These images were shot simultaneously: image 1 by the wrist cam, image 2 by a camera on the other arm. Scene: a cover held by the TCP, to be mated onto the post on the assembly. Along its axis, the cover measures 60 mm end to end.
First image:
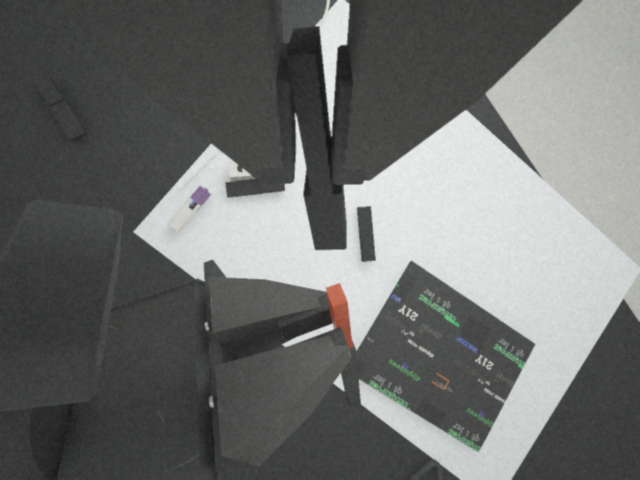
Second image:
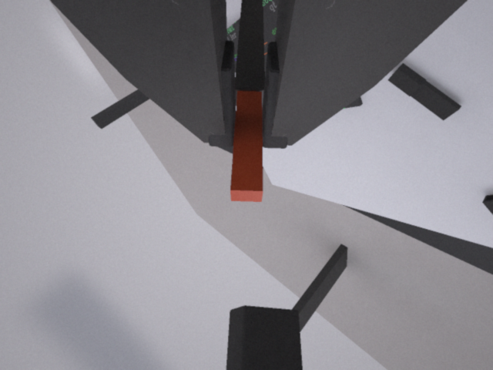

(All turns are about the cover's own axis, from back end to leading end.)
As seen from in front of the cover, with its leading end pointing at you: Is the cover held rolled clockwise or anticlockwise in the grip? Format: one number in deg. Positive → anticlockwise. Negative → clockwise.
3.3
